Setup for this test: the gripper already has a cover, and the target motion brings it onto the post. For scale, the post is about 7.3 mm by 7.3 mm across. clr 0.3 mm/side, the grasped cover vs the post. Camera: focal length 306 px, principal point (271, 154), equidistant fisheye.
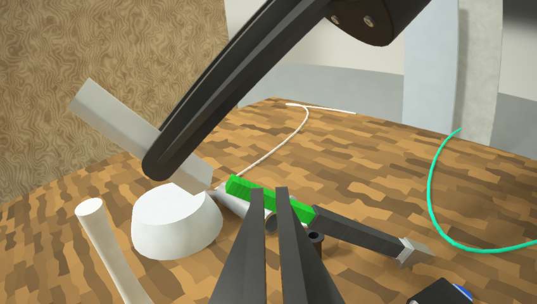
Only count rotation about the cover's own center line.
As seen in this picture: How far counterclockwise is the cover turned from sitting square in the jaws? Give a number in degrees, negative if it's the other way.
-26
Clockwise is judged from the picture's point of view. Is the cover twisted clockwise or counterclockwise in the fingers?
clockwise
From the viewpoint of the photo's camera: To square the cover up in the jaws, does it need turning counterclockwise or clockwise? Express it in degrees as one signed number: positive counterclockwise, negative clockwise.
26
